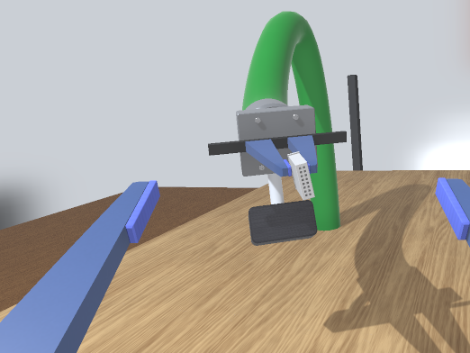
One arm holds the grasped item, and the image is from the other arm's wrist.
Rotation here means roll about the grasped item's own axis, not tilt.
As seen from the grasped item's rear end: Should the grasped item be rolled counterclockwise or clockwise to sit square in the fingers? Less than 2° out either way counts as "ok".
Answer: counterclockwise
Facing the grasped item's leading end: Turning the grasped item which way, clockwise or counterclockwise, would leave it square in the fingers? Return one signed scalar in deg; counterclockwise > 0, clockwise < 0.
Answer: -9
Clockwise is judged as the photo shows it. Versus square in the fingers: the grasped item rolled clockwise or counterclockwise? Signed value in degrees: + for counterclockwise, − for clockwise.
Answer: +9
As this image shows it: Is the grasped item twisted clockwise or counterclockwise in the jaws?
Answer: counterclockwise
